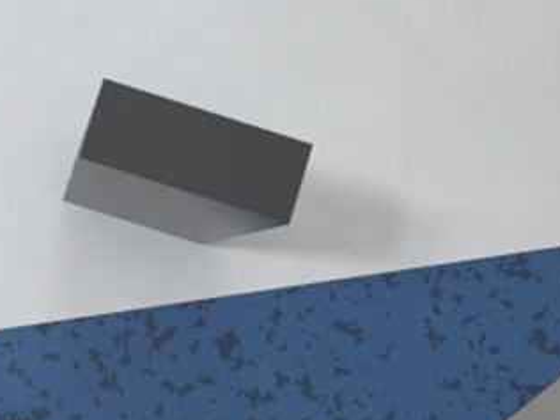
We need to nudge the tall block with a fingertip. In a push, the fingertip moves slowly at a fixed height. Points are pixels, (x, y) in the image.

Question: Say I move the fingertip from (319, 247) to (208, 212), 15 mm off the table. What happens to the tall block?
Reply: It slides along with almost no turn.
